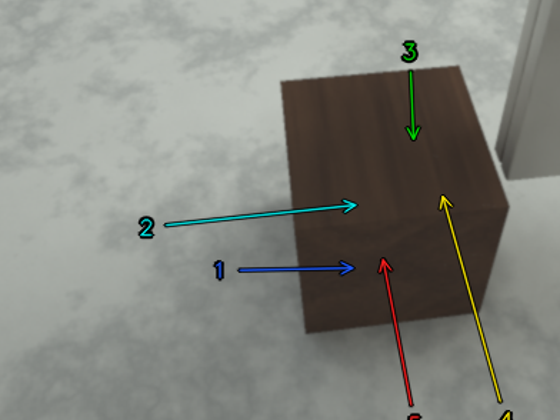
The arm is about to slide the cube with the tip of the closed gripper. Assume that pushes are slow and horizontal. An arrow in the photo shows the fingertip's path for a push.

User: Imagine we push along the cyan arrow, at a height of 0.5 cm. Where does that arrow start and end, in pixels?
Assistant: From [165, 225] to [355, 205]

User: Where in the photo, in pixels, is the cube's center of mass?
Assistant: [382, 199]

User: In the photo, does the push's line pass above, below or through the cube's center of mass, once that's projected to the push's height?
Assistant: Above it

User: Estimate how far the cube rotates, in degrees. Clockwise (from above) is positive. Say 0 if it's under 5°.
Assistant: 24
